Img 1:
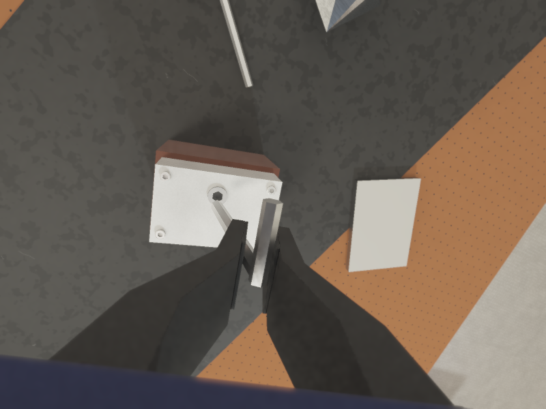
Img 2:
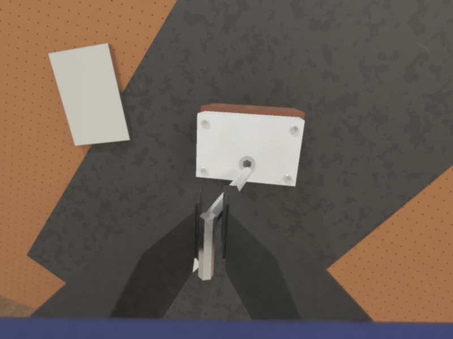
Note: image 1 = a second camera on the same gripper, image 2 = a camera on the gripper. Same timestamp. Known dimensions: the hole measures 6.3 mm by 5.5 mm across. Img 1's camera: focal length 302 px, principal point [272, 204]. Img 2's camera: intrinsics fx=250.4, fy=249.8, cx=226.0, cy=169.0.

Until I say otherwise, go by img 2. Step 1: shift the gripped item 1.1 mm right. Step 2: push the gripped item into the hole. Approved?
Not yet. That move goes the wrong way. Tilt the gripped item's tail end 10 degrees right, pivoting on its leading end. Move the gripped item 1.1 mm left. Then guide it straight in.
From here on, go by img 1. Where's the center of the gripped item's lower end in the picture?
[216, 205]
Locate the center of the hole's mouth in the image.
[217, 196]
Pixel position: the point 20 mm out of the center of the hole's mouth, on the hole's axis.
[218, 207]
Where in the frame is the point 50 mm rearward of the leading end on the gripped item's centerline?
[244, 249]
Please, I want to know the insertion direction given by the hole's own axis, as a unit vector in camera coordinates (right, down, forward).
[-0.20, -0.30, 0.93]
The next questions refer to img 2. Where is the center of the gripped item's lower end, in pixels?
[247, 171]
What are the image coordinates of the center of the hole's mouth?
[247, 164]
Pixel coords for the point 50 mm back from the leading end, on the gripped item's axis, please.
[221, 204]
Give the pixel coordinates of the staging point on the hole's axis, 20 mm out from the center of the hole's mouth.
[245, 173]
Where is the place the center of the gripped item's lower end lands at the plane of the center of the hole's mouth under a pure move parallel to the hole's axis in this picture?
[248, 164]
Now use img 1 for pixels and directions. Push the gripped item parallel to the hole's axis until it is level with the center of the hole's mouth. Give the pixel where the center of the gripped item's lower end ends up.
[215, 196]
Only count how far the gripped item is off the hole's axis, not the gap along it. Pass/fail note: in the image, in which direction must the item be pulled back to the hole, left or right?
Right
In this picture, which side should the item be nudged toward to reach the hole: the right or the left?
It should be nudged toward the right.
